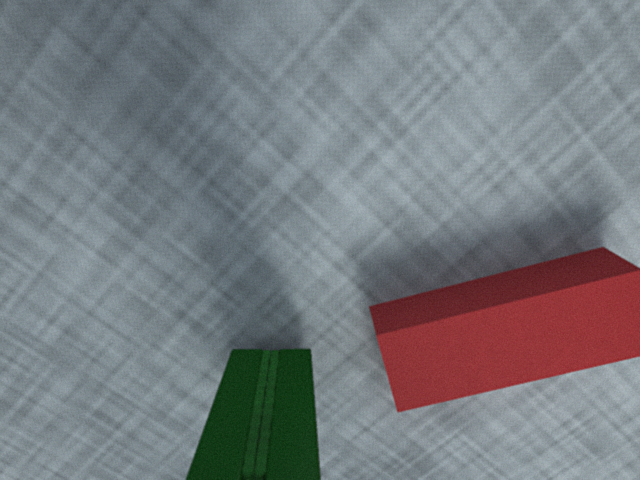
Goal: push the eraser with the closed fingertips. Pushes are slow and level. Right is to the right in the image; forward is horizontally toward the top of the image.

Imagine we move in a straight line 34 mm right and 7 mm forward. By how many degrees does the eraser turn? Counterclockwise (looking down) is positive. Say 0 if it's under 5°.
0

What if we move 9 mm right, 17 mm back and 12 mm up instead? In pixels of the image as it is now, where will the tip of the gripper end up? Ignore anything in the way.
(307, 466)
